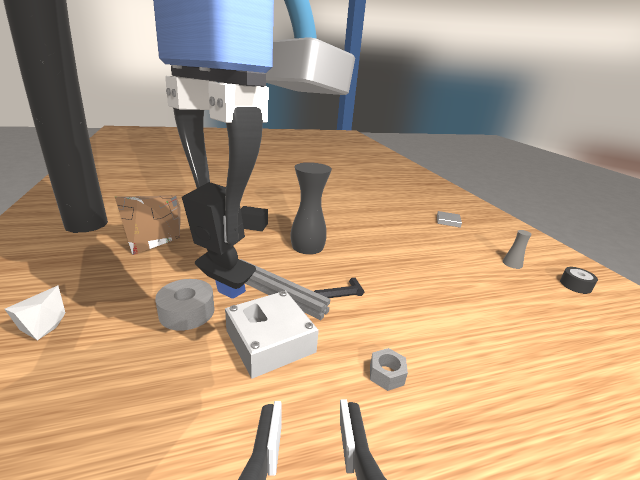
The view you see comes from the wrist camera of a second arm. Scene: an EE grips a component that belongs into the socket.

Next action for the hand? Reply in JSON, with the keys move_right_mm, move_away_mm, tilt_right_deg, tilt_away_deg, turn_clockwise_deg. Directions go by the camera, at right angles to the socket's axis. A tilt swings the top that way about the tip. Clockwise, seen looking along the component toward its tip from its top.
{"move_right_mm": 17.4, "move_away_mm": 6.3, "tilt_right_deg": 6, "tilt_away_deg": 7, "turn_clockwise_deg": 28}

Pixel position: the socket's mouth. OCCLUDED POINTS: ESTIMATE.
[254, 313]

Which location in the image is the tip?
[230, 290]

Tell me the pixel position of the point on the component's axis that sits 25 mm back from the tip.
[224, 264]

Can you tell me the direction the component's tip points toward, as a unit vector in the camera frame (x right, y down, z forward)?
[0.00, 0.81, 0.59]

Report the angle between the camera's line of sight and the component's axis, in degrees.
48

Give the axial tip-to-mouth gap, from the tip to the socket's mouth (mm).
28.8

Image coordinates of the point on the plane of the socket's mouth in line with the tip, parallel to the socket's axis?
[232, 320]

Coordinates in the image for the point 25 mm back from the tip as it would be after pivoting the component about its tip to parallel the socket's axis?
[228, 262]
